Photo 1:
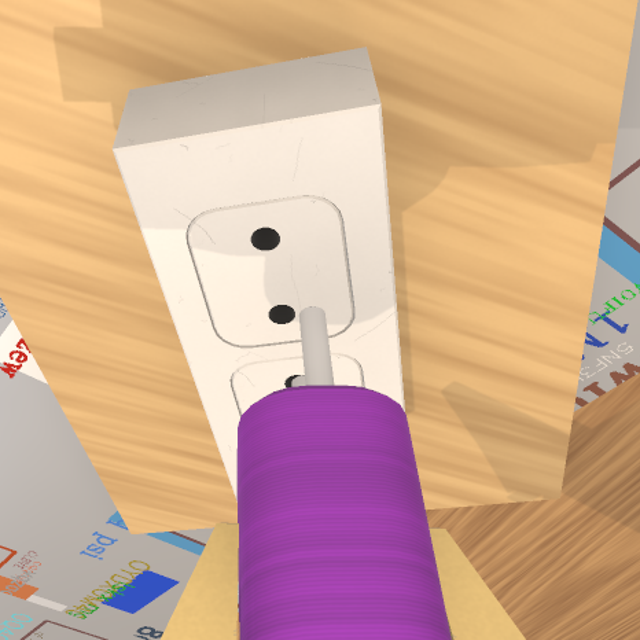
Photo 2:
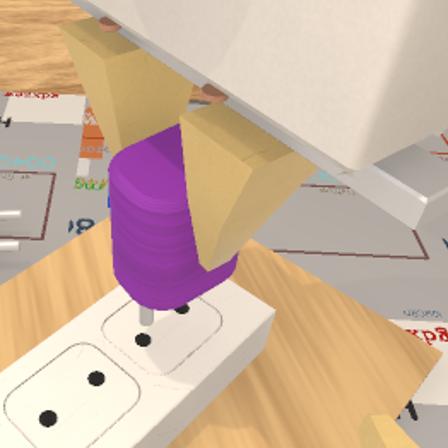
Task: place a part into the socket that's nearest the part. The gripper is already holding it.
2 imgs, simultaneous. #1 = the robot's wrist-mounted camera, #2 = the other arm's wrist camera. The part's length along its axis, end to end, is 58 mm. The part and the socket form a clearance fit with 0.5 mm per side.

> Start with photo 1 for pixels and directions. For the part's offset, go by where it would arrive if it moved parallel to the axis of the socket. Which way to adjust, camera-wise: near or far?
Near.
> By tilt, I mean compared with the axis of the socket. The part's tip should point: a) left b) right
b
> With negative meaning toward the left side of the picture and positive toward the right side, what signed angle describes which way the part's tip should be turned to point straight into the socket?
+2°
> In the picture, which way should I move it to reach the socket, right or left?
left
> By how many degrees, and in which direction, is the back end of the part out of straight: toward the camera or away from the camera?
6°, away from the camera
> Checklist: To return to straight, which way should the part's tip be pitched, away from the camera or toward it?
The tip should be pitched 6° away from the camera.
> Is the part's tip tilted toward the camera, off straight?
Yes.
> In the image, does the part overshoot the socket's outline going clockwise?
Yes.
